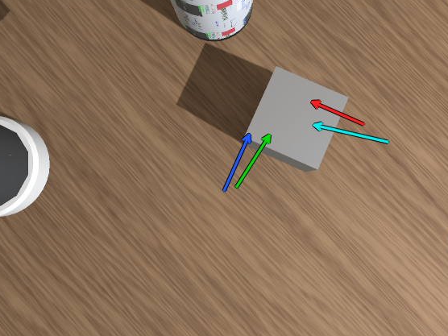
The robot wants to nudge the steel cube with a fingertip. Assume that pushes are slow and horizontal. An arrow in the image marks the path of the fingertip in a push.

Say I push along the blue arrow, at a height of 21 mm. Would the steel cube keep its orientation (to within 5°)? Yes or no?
No
